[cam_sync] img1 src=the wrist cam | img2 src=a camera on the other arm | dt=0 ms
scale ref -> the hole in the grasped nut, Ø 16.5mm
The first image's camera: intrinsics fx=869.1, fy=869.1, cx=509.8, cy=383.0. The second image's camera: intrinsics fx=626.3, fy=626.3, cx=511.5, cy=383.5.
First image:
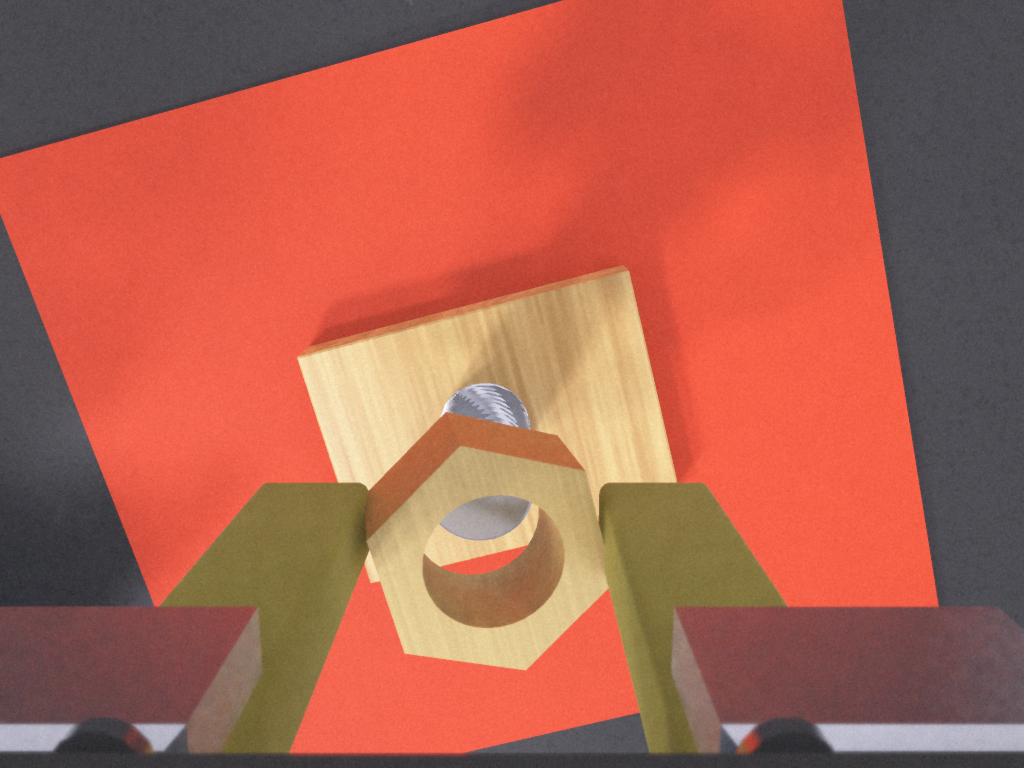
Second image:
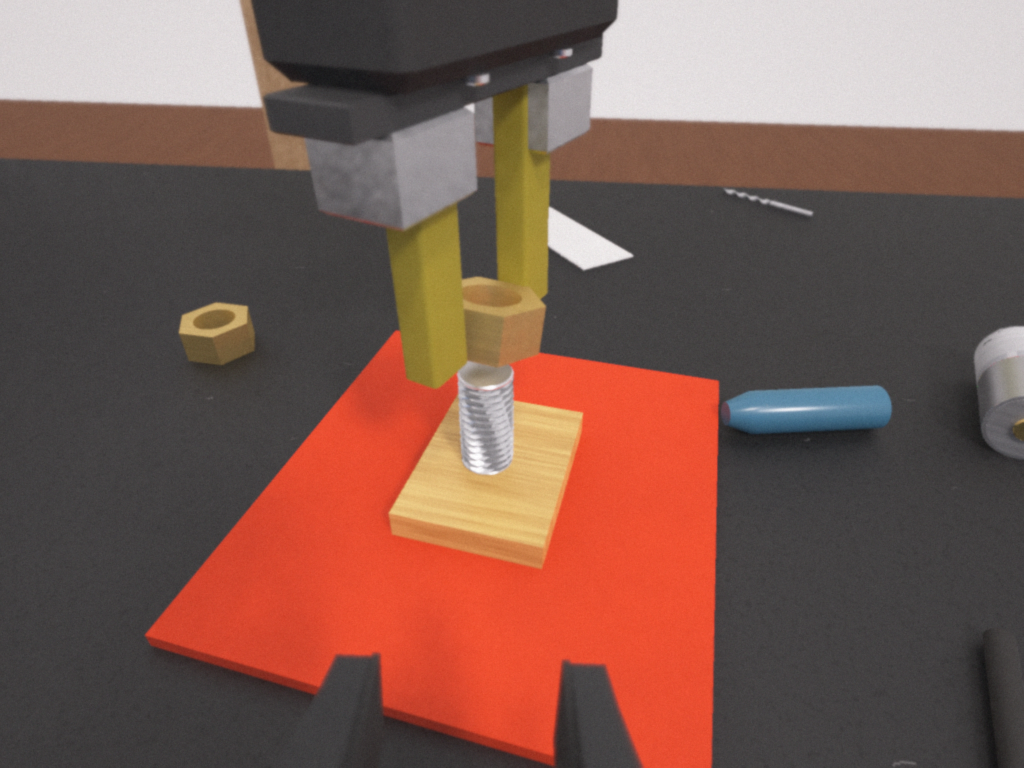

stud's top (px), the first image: (478, 490)
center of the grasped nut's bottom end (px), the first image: (476, 516)
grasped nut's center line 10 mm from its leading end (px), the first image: (489, 549)
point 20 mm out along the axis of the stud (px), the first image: (472, 551)
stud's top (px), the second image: (485, 371)
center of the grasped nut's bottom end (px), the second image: (485, 343)
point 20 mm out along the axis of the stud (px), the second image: (484, 307)
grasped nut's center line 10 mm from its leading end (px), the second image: (488, 308)
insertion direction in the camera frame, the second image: [-0.01, 0.81, 0.59]
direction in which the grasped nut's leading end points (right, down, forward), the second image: [-0.12, 0.88, 0.45]
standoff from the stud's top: 9.0 mm
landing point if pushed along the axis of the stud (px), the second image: (485, 371)
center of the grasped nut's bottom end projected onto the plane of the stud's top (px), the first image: (478, 491)
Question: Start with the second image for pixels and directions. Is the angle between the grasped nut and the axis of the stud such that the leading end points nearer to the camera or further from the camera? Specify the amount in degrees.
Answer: nearer, 9°
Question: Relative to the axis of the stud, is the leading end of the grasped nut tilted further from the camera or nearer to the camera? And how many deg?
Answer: nearer, 9°
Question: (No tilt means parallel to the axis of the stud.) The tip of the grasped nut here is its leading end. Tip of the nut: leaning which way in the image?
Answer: Left
